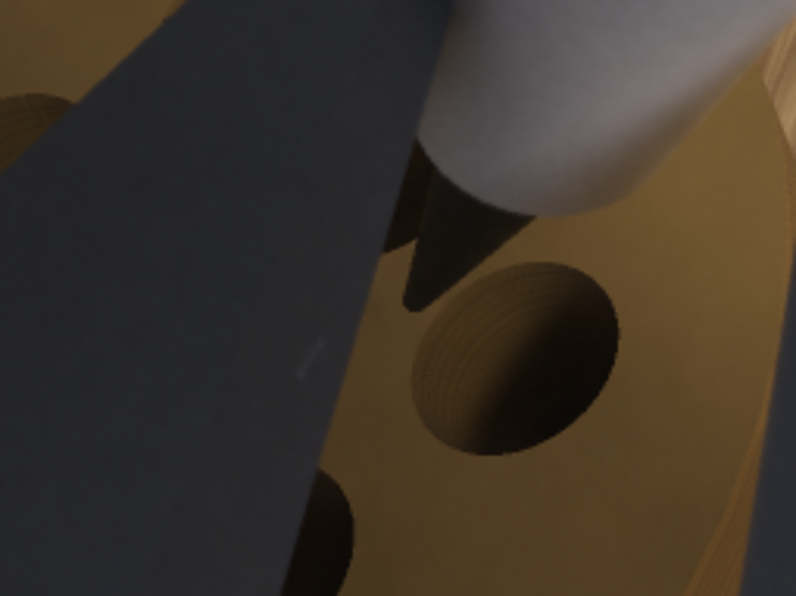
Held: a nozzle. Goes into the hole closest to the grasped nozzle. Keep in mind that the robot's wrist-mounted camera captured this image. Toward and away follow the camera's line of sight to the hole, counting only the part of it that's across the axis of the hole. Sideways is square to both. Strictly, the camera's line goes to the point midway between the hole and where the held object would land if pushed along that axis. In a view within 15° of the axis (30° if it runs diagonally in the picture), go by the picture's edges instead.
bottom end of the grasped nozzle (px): [416, 299]
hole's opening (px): [516, 355]
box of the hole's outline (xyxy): [411, 262, 618, 454]
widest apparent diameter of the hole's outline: 225 px
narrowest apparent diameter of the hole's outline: 172 px
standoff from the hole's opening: 6.0 mm
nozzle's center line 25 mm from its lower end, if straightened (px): [271, 149]
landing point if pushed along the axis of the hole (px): [444, 328]

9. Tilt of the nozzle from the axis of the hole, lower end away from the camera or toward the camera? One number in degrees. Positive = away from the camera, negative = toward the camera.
28

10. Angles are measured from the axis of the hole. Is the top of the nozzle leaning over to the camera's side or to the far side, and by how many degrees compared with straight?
To the camera's side, 28 degrees.

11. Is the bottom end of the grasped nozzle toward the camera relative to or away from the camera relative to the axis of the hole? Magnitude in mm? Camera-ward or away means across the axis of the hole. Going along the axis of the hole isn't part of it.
away, 6.4 mm

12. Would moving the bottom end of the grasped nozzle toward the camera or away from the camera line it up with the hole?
toward
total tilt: 32°
